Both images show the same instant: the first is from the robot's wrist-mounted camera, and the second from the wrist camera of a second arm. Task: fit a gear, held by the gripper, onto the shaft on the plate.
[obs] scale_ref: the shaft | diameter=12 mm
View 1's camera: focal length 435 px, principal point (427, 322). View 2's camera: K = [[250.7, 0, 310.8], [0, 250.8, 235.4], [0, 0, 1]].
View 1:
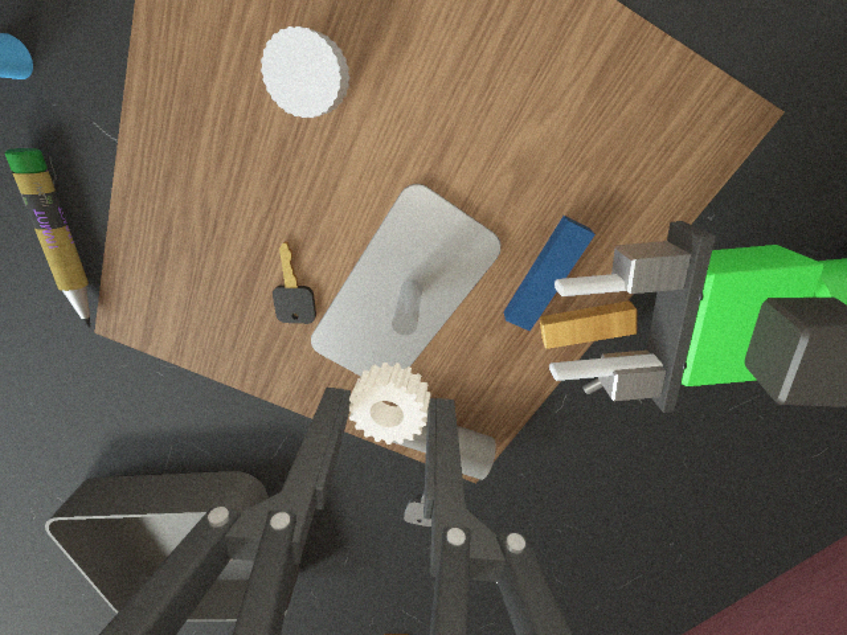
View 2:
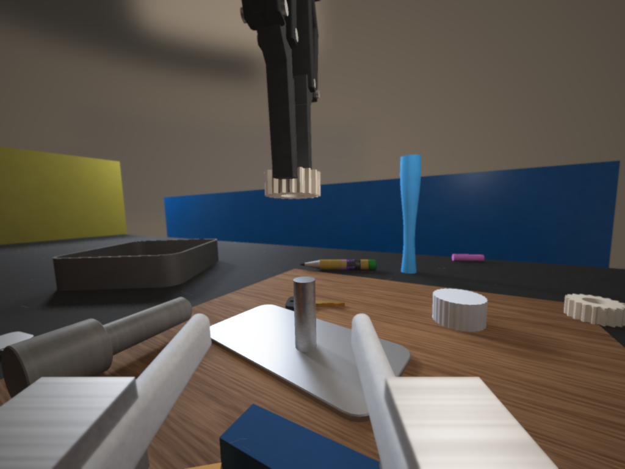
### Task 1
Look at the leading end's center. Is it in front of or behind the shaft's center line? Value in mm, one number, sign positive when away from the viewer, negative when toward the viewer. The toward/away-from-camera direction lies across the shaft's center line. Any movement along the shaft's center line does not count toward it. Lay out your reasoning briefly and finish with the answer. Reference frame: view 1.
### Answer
View 1: leading end at (393, 393), shaft at (404, 324)
View 2: leading end at (292, 195), shaft at (304, 279)
Let g be the gap along the axis, d the offset away from view 1's camera, and s the offset to the right in view 1
s ≈ 0.9 mm
In view 1 it looks 27.0 mm out along the axis: 0.51 g + 0.86 d = 27.0
In view 2 it looks 43.8 mm out along the axis: 0.96 g + 0.08 d - 0.26 s = 43.8
Solving: g = 45.5 mm, d = 4.4 mm
=> 4.4
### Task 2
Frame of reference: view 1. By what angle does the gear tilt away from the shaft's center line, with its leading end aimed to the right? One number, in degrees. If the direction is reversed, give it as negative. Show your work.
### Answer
Leading end at (393, 393)
10 mm back along its center line: (387, 410)
If it were straight, that would be at (389, 411)
The difference has a component of 2.0 px to the left
At about 2.75 px/mm, that's 2.0 / 2.75 = 0.7 mm
Its back end leans asin(0.7 / 10) = 4° that way, so its leading end points to the right
=> 4
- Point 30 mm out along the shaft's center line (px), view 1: (397, 360)
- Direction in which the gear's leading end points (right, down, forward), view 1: [0.13, -0.48, 0.87]
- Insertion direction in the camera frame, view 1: [0.05, -0.49, 0.87]
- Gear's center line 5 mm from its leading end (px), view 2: (292, 186)
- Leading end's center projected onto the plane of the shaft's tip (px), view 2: (295, 279)
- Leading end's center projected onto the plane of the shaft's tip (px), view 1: (404, 333)
